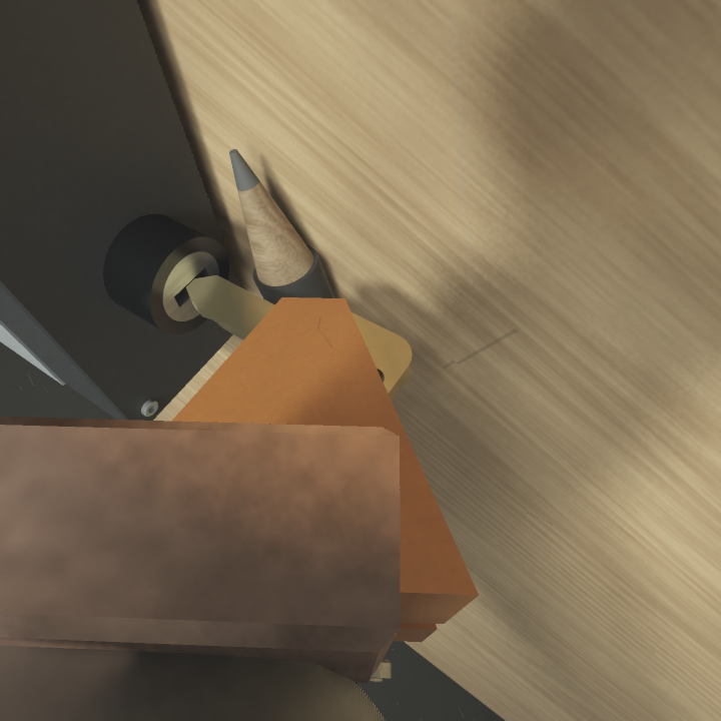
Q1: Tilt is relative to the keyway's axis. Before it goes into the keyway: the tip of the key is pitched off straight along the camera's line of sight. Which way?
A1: Away from the lens

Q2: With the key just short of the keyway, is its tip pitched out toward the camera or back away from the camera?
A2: Back away from the camera
